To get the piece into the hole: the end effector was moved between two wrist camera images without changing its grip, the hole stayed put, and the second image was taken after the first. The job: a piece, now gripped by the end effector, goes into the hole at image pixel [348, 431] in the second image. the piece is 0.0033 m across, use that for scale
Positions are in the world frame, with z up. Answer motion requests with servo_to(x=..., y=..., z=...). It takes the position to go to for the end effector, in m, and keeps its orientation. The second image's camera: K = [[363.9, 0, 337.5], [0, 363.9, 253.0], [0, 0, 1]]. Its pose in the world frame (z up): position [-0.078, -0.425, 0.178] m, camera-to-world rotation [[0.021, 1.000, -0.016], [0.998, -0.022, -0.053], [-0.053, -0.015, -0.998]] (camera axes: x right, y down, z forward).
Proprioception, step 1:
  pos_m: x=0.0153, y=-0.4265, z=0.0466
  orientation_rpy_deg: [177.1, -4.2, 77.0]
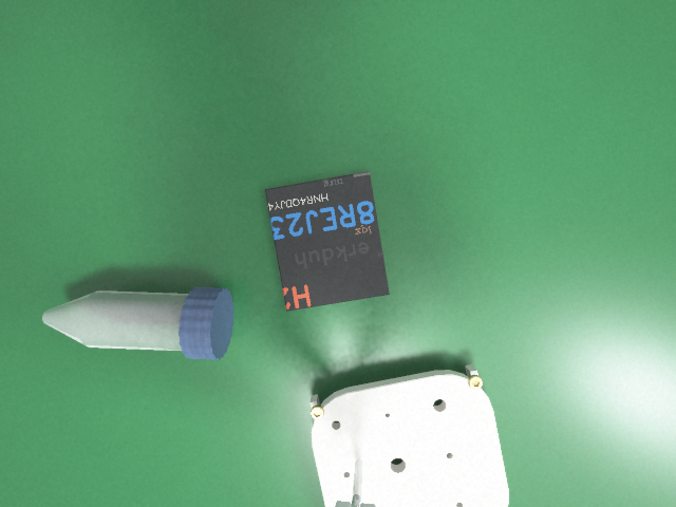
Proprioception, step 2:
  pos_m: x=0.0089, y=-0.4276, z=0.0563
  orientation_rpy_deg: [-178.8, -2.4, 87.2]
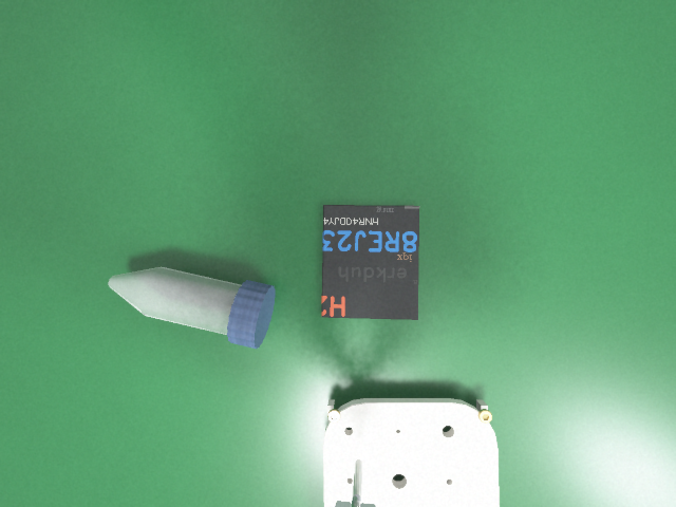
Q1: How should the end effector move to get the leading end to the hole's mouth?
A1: servo_to(x=0.0015, y=-0.4320, z=0.0443)
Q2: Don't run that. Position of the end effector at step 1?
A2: x=0.0153, y=-0.4265, z=0.0466
